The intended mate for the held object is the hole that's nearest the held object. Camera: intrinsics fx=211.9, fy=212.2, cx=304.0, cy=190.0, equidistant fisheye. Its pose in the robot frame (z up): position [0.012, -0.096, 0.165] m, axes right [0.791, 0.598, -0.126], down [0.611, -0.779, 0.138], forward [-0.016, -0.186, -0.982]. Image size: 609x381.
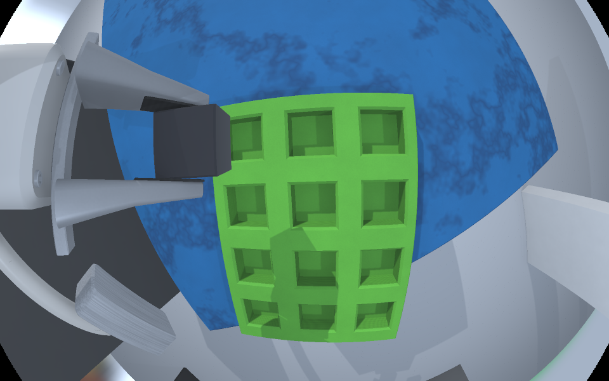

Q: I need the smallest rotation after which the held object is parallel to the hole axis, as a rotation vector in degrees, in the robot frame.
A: [8, -15, 0]
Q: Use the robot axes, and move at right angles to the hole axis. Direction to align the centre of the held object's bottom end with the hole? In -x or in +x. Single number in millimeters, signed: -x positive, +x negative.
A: 4.2
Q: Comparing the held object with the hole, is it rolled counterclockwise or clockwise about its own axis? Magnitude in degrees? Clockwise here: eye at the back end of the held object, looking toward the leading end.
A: Clockwise, 2 degrees
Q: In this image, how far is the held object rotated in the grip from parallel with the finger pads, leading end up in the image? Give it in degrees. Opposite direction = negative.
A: 10
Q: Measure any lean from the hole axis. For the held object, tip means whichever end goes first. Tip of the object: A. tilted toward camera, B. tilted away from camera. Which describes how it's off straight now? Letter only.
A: B
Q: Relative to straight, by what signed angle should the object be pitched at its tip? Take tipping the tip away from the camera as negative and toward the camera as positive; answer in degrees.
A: +17°
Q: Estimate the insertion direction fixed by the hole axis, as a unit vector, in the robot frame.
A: [0.00, 0.00, -1.00]
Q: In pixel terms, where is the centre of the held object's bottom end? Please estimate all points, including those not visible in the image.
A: [205, 144]
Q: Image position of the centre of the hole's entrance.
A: [240, 138]
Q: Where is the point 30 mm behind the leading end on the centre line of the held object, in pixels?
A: [183, 142]
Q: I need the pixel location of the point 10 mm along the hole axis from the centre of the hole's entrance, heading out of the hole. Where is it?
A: [234, 137]
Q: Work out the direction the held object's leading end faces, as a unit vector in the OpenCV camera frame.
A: [-0.16, -0.18, 0.97]
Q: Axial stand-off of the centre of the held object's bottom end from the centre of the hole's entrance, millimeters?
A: 46.0 mm
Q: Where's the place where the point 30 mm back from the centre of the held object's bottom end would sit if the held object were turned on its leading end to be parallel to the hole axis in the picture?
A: [166, 141]
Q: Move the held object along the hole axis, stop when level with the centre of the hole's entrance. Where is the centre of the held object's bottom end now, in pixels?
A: [240, 148]
